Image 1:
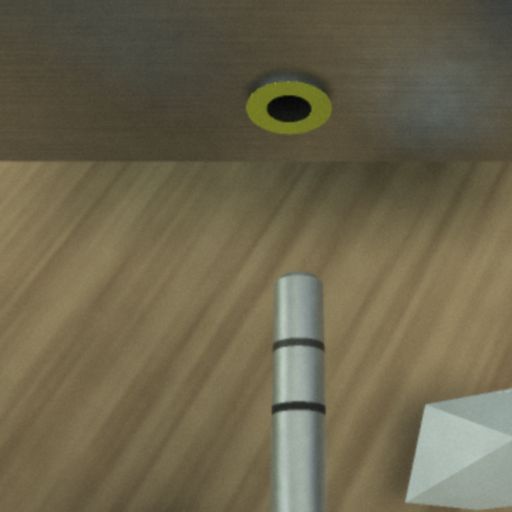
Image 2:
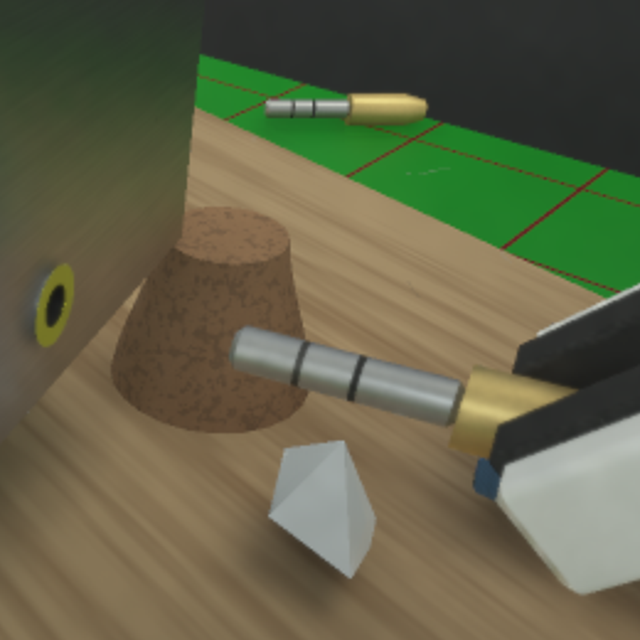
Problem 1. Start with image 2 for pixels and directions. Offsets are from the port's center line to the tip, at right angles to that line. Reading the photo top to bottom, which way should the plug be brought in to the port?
Toward the bottom
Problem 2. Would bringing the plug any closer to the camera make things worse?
No
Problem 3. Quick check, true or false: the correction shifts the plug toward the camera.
True
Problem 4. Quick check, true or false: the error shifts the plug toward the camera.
False
